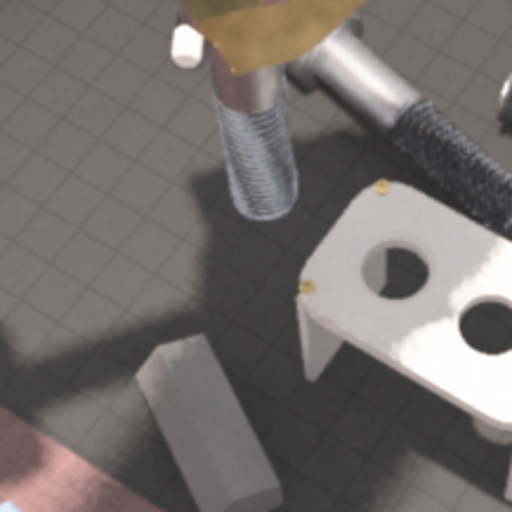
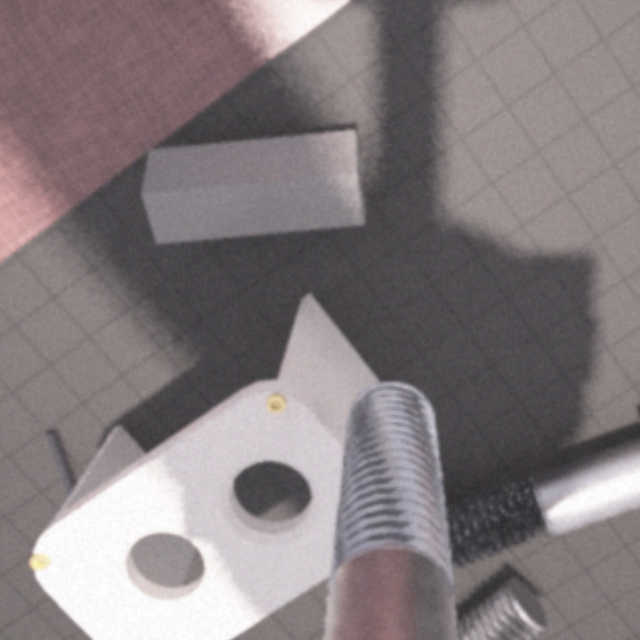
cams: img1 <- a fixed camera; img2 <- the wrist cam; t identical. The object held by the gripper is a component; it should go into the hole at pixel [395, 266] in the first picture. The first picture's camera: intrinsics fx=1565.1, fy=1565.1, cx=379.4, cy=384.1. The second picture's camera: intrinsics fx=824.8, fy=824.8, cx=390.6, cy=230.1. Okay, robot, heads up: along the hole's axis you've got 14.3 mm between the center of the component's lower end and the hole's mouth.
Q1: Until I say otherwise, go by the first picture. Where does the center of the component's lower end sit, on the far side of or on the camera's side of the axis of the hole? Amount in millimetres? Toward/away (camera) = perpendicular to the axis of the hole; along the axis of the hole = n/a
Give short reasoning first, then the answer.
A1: The first picture: tip at (265, 193), hole at (395, 266)
The second picture: tip at (391, 419), hole at (269, 502)
Let g be the gap along the axis, d the offset away from the first picture's camera, and s the offset to the right in the first picture
s ≈ -37.8 mm
In the first picture it looks 21.6 mm out along the axis: 0.47 g + 0.88 d + 0.07 s = 21.6
In the second picture it looks -22.4 mm out along the axis: 0.56 g + 0.04 d + 0.83 s = -22.4
Solving: g = 14.6 mm, d = 19.7 mm
So: far side, 19.7 mm
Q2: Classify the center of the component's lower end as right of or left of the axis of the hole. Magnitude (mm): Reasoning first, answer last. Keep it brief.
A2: Tip at (265, 193), hole at (395, 266)
Gap along the axis ≈ 14.3 mm
Pushed straight in, it lands at (268, 217)
Its miss has a component of 123.3 px left
Scale that way ≈ 3.26 px/mm
Offset = 123.3 / 3.26 = 37.8 mm
So: left, 37.8 mm
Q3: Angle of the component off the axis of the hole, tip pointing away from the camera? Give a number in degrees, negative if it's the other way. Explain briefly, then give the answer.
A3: Tip at (265, 193)
50 mm back along its center line: (251, 99)
If it were straight, that would be at (251, 99)
The difference has a component of 0.0 px away from the camera
At about 3.11 px/mm, that's 0.0 / 3.11 = 0.0 mm
Its rear end leans asin(0.0 / 50) = 0° that way
So: 0
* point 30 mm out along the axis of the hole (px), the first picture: (395, 217)
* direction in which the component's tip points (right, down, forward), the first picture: [0.01, 0.40, 0.92]
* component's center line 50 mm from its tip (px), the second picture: (391, 566)
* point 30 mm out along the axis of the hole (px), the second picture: (249, 583)
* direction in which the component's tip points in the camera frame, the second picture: [0.00, -0.26, 0.97]
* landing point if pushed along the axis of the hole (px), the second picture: (391, 391)
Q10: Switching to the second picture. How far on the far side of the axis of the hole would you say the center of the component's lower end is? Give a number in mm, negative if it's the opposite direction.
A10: -34.4
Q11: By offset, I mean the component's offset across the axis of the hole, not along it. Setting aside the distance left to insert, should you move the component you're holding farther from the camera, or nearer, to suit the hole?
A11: Farther
